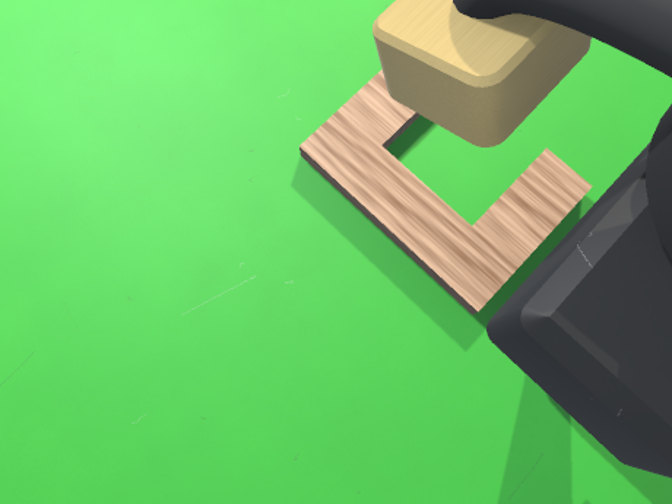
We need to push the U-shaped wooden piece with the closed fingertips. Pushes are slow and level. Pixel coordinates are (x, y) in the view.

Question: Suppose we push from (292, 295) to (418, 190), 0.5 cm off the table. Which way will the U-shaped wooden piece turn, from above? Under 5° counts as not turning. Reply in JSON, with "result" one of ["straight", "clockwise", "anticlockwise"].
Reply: {"result": "straight"}
